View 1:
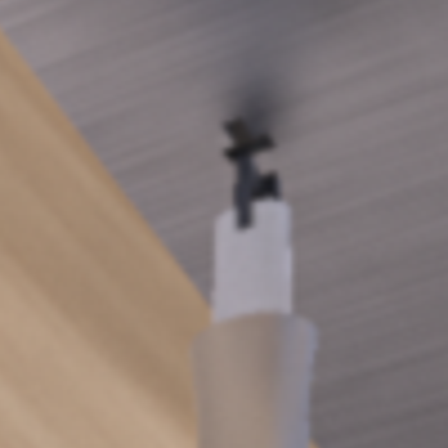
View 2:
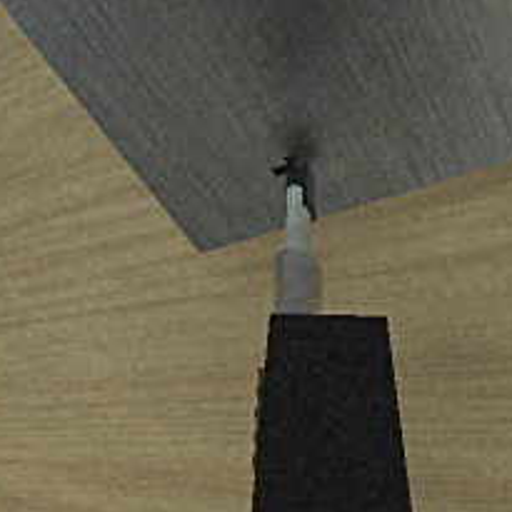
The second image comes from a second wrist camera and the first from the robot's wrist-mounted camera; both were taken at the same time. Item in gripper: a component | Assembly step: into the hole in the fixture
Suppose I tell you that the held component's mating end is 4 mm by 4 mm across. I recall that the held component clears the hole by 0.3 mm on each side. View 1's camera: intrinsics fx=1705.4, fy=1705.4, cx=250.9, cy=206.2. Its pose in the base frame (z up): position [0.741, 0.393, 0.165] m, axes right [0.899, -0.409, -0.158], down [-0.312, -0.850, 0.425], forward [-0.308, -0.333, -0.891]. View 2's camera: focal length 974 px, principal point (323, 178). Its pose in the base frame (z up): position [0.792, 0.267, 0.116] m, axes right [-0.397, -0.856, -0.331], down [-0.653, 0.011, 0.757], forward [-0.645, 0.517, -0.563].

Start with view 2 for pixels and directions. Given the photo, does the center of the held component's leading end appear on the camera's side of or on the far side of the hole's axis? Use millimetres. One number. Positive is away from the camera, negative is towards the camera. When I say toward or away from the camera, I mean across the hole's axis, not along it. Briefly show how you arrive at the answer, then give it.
View 2: tip at (299, 174), hole at (287, 168)
View 1: tip at (252, 171), hole at (241, 138)
Let g be the gap along the axis, d the offset away from view 2's camera, and s the offset to the right in view 2
s ≈ 2.0 mm
In view 2 it looks 0.7 mm out along the axis: 0.7 g + 0.72 d - 0.01 s = 0.7
In view 1 it looks 0.9 mm across the axis (right is positive): -1.0 d + 0.01 s = 0.9
Solving: g = 1.9 mm, d = -0.9 mm
Answer: -0.9
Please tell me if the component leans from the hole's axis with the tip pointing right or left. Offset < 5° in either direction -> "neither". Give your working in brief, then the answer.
Tip at (299, 174)
20 mm back along its center line: (297, 274)
If it were straight, that would be at (297, 274)
The difference has a component of 0.0 px left
At about 7.21 px/mm, that's 0.0 / 7.21 = 0.0 mm
Its back end leans asin(0.0 / 20) = 0° that way
Answer: neither
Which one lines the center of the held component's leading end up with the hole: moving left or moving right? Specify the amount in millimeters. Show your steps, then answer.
Tip at (299, 174), hole at (287, 168)
Gap along the axis ≈ 2.0 mm
Pushed straight in, it lands at (300, 165)
Its miss has a component of 12.9 px right
Scale that way ≈ 6.45 px/mm
Offset = 12.9 / 6.45 = 2.0 mm
Answer: left, 2.0 mm
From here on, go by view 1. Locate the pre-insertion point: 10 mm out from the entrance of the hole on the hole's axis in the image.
(241, 220)
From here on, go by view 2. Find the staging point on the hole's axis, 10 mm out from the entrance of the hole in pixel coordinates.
(285, 215)
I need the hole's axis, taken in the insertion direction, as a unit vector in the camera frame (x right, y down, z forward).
[0.00, -0.70, 0.71]
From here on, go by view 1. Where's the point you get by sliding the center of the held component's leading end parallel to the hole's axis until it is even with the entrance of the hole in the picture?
(252, 155)
